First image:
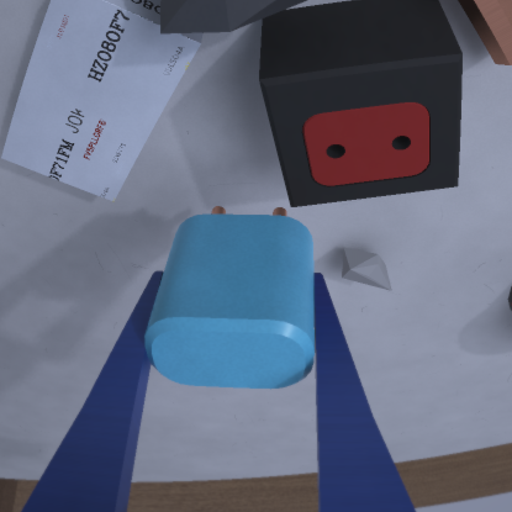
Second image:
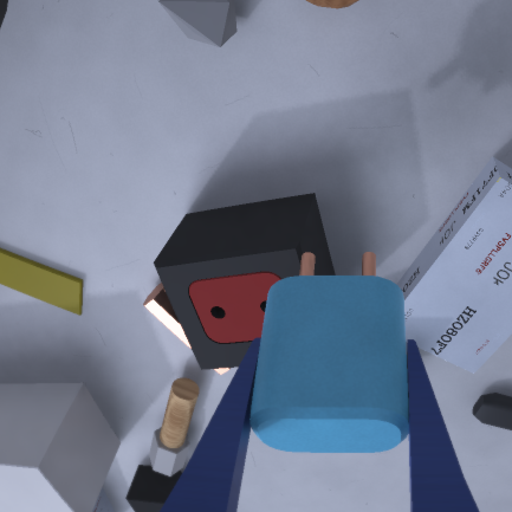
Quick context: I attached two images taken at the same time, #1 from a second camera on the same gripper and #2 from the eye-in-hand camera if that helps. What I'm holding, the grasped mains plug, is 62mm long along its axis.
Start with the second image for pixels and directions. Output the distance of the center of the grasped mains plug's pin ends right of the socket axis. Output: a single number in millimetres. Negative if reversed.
+25
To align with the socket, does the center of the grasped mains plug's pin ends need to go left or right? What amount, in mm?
left, 25 mm
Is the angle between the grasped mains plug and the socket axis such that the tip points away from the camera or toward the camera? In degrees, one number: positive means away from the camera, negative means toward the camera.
-13
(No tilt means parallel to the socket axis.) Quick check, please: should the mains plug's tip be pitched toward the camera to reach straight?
No
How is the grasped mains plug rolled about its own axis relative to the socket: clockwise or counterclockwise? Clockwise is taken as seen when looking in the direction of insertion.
clockwise
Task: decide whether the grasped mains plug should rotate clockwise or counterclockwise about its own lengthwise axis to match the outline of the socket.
counterclockwise
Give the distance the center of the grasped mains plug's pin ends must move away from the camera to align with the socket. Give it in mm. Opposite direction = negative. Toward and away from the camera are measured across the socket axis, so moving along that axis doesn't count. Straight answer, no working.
+34
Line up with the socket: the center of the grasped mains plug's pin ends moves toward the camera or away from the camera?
away
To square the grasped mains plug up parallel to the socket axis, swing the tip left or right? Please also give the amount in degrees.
right, 7°
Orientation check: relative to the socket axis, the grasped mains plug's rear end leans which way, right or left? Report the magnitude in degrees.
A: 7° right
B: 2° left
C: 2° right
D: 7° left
A
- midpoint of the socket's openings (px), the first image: (368, 147)
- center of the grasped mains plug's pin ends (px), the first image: (249, 211)
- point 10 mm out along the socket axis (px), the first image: (372, 171)
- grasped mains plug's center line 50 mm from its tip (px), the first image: (232, 325)
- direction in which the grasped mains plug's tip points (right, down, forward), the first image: [0.01, -0.53, 0.85]
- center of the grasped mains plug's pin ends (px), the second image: (338, 255)
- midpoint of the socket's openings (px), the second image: (242, 309)
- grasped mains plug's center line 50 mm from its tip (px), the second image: (330, 396)
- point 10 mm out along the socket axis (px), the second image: (235, 327)
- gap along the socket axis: 2 mm
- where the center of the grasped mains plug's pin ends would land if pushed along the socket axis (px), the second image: (339, 251)
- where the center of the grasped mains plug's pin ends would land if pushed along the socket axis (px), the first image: (249, 205)
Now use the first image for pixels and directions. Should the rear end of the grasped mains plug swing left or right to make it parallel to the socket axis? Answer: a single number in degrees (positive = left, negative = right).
-1
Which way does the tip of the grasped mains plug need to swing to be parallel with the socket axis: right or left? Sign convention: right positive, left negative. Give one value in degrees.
-1
